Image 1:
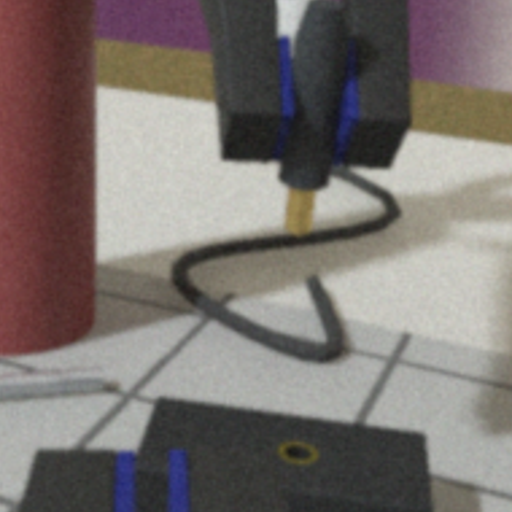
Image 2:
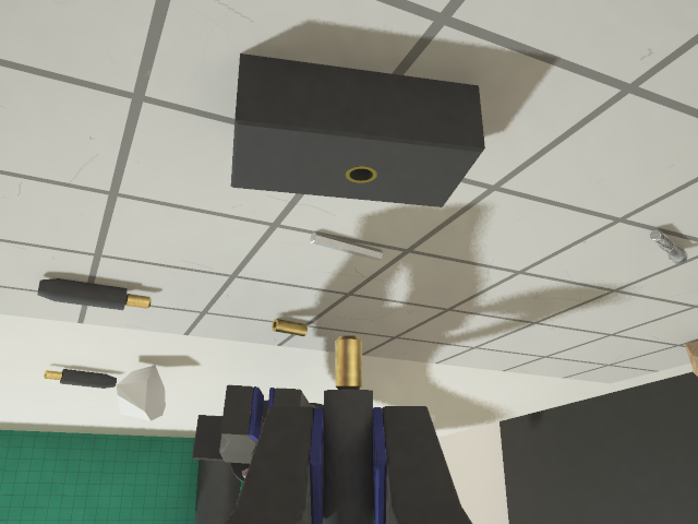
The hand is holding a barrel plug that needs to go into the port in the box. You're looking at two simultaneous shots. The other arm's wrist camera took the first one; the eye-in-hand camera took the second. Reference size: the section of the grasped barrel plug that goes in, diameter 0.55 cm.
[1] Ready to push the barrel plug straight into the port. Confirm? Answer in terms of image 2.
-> Not yet. Swing the barrel plug's tail end 8° closer to the camera, pivoting on its tip. Move the barrel plug 3 mm right and 9 mm farther from the camera. Then guide it straight in.
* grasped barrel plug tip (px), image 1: (297, 230)
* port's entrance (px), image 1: (298, 452)
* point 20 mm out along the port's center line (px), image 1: (308, 362)
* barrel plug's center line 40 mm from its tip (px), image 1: (322, 35)
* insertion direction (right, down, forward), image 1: [-0.06, 0.95, 0.31]
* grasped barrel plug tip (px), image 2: (348, 336)
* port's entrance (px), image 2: (361, 174)
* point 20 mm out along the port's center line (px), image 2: (362, 248)
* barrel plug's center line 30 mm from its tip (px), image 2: (348, 489)
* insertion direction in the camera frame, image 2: [-0.01, -0.92, 0.39]
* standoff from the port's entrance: 44 mm
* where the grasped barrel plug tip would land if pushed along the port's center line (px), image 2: (348, 155)
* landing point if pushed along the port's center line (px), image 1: (276, 429)
